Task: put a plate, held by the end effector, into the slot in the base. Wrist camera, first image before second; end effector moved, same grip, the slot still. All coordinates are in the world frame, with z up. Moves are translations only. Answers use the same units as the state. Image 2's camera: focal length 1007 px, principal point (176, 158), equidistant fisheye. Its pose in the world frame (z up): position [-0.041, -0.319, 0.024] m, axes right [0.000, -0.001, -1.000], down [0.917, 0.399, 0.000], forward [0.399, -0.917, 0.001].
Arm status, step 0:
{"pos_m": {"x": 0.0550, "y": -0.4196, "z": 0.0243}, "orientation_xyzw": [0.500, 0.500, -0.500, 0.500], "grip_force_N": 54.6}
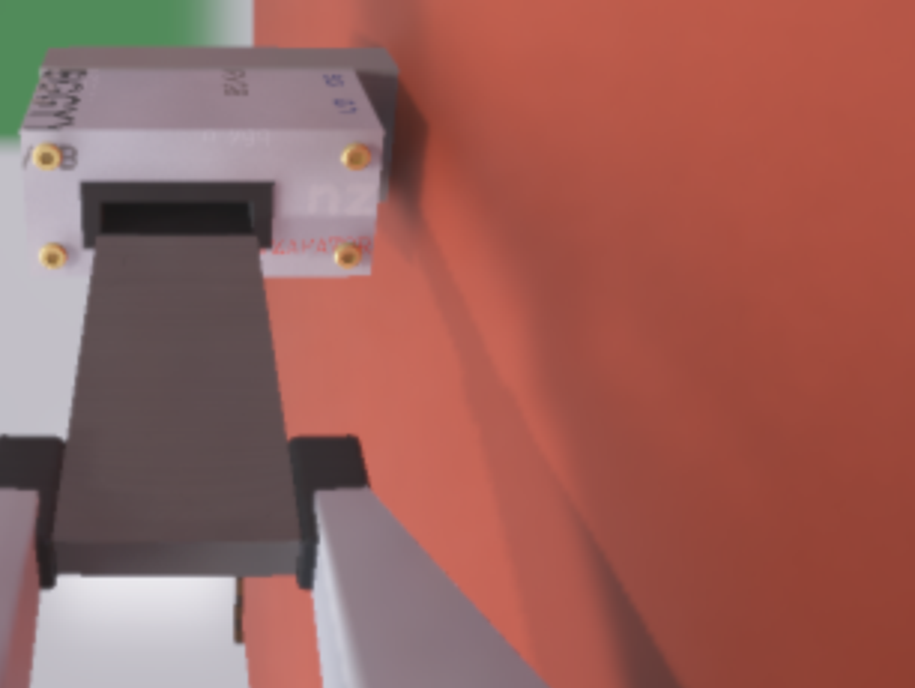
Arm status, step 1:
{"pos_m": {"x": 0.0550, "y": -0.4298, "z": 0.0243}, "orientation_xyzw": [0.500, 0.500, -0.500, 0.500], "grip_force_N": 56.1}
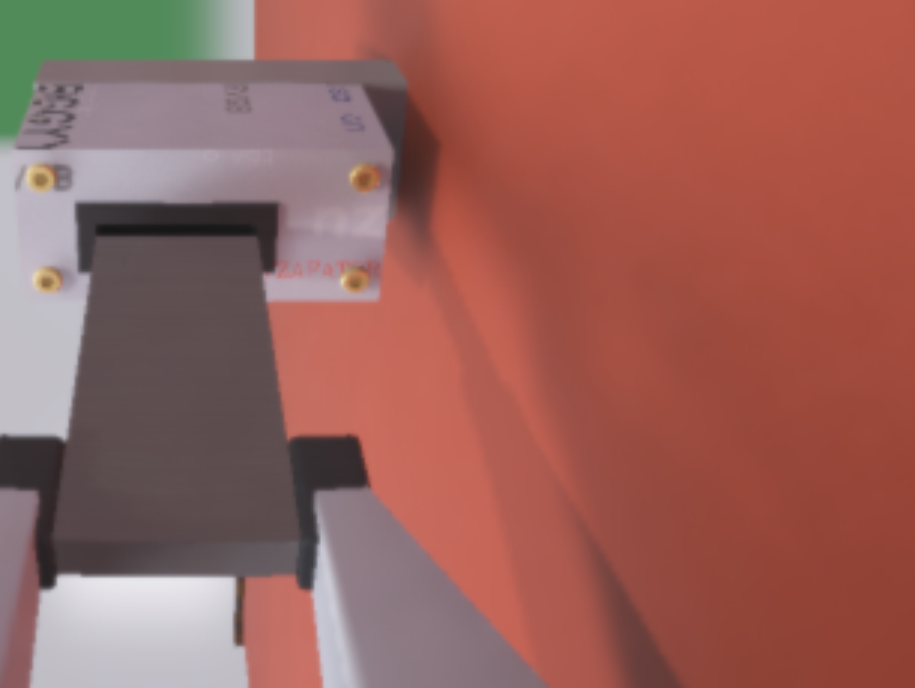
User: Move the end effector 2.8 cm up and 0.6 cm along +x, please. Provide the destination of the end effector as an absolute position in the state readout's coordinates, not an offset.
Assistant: {"x": 0.0610, "y": -0.4298, "z": 0.0523}
